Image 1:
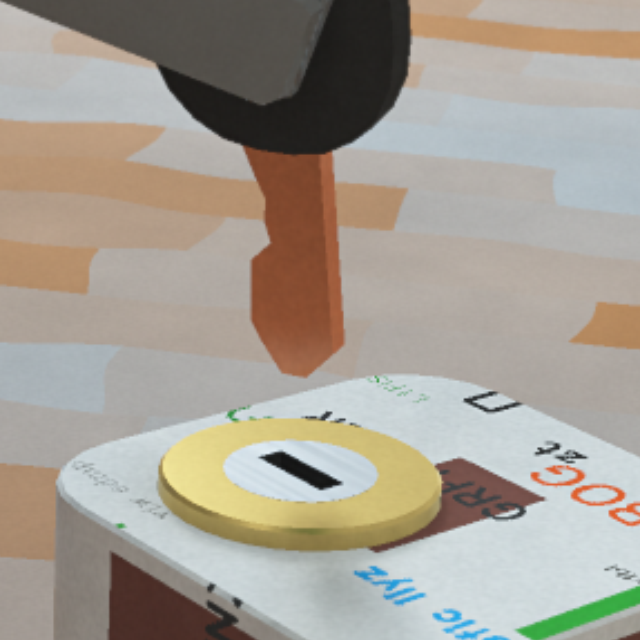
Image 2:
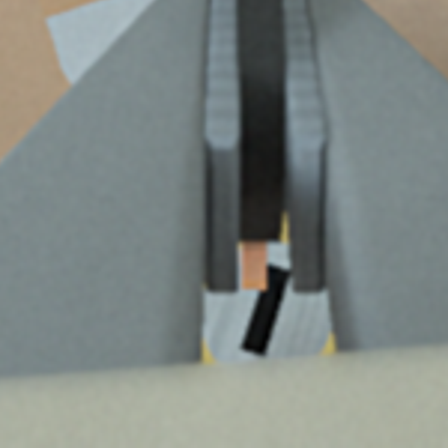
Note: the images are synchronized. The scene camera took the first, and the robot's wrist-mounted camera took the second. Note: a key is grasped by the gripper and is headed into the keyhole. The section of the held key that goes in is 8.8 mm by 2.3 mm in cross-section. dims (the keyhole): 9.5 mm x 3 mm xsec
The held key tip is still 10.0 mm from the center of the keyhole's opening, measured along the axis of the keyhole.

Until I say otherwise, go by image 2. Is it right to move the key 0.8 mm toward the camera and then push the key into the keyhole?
No. That move goes the wrong way. Swing the key's rear end 7 degrees left and 5 degrees away from the camera, pivoting on its bottom. Twist it 21 degrees clockwise, as seen from its rear end. Move the key 0.8 mm away from the camera. Then push it straight in.
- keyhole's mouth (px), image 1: [300, 470]
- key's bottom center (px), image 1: [299, 370]
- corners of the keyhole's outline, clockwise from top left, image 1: [257, 457], [281, 450], [344, 484], [320, 491]
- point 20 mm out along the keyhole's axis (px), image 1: [312, 272]
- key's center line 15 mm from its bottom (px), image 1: [289, 223]
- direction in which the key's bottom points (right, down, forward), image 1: [0.06, 0.88, 0.47]
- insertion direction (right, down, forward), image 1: [-0.06, 0.92, 0.39]
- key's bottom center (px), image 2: [252, 268]
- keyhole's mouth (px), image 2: [266, 308]
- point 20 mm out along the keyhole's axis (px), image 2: [241, 204]
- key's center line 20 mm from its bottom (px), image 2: [255, 162]
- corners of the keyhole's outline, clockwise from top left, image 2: [267, 262], [292, 270], [265, 358], [239, 349]
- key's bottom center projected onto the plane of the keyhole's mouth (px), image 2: [264, 317]
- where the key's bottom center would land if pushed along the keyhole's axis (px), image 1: [294, 467]
